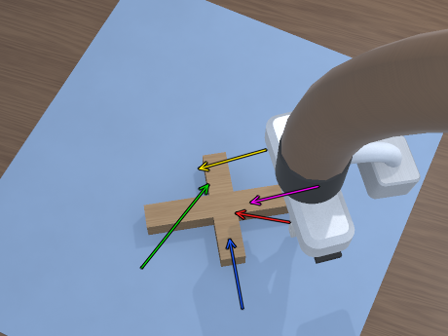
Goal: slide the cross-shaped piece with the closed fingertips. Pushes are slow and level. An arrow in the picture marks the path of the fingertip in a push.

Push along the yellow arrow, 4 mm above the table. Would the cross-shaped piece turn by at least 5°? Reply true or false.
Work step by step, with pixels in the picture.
The push goes from (265, 149) to (199, 168).
In the picture, it goes mostly left.
The center of mass is at (223, 208).
The push's line passes above the center of mass.
Pushing left, above the center of mass, turns it counterclockwise.
Answer: true
